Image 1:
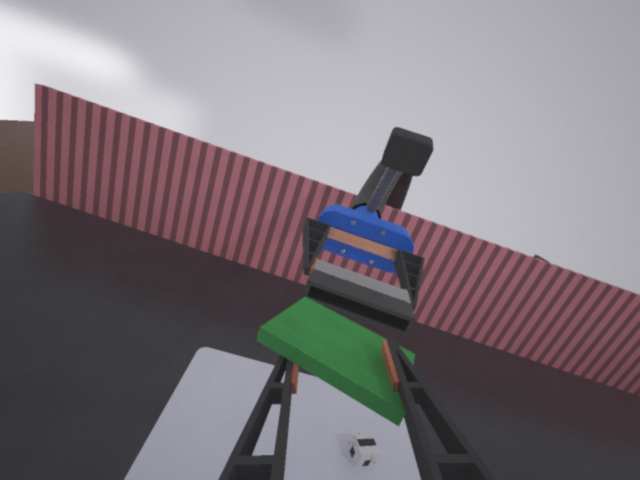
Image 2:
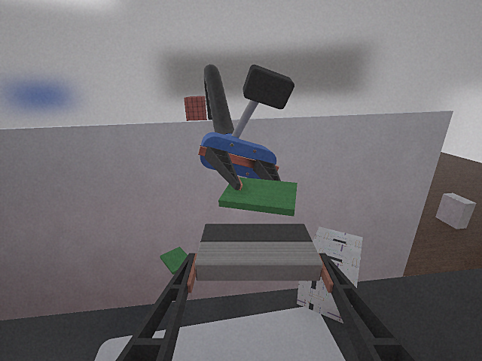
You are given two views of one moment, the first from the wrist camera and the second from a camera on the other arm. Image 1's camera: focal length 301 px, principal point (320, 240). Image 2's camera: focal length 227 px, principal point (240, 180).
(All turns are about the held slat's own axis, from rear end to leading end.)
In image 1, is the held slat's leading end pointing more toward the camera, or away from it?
Away
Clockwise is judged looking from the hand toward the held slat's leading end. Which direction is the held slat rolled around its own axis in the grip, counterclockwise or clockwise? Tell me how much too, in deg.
21 degrees clockwise
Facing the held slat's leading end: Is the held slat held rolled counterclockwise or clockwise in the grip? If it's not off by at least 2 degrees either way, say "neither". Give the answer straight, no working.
Counterclockwise
